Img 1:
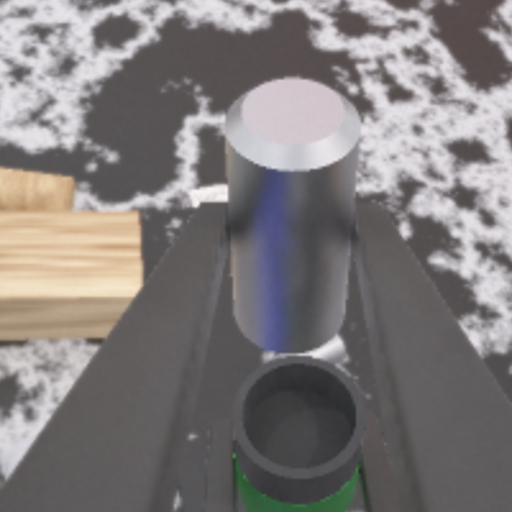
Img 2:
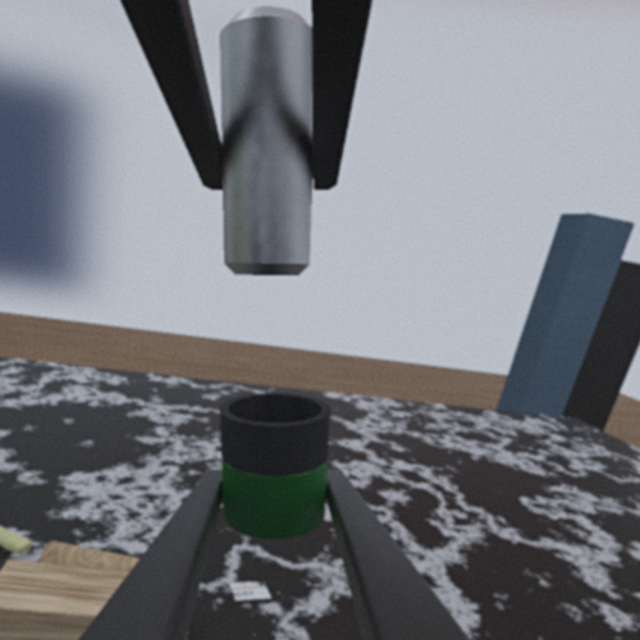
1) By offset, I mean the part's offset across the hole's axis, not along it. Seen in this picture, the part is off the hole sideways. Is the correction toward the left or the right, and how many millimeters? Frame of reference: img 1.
Toward the right, 2.0 mm
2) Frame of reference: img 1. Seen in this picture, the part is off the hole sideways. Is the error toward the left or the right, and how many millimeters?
Toward the left, 2.0 mm
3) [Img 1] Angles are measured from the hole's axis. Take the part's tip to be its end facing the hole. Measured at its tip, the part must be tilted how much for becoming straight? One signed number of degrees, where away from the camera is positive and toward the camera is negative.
+4°
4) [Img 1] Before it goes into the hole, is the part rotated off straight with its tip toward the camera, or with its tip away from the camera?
It's rotated with its tip toward the camera.
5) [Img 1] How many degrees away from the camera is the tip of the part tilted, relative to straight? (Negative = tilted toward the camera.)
-4°
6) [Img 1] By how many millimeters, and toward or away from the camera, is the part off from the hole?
2.4 mm away from the camera.
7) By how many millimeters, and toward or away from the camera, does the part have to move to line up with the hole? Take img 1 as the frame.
2.4 mm toward the camera.
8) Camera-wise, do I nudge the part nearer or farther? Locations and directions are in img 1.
nearer
